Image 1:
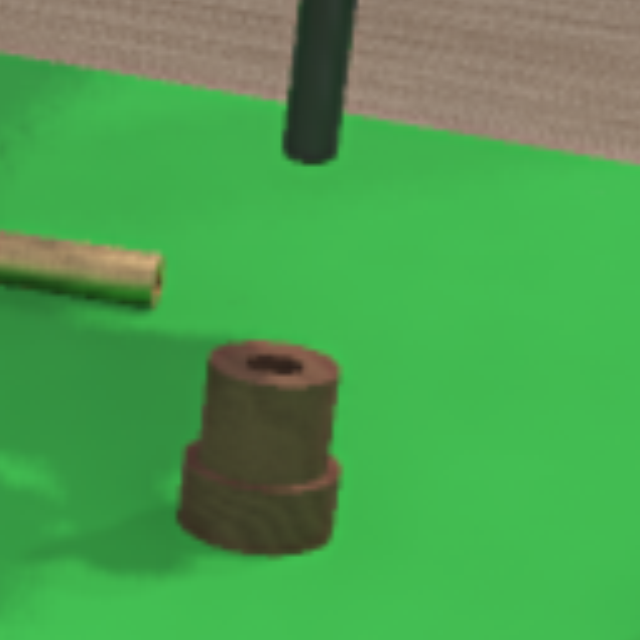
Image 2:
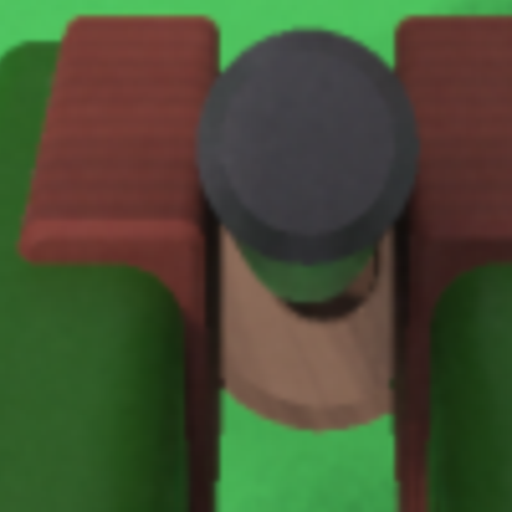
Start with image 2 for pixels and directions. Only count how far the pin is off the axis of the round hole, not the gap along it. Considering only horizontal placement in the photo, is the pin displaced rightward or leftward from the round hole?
It's displaced leftward.
